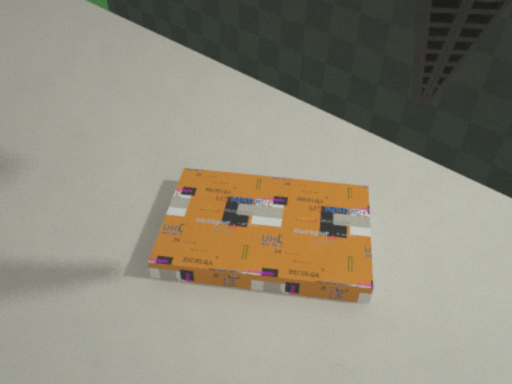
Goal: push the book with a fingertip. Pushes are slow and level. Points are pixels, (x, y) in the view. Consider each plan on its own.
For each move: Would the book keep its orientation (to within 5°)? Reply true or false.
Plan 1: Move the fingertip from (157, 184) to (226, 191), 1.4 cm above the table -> false
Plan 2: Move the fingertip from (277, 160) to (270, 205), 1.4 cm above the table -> true
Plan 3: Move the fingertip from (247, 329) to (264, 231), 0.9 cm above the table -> true
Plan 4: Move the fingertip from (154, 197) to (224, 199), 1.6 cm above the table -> false
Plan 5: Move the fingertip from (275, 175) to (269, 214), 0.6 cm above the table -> true
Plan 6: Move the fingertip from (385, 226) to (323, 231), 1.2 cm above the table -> true
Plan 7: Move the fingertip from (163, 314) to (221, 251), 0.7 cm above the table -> false
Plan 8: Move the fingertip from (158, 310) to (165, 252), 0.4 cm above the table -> false
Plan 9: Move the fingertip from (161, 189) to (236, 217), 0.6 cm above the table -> true
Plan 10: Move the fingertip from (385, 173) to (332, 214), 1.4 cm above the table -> false
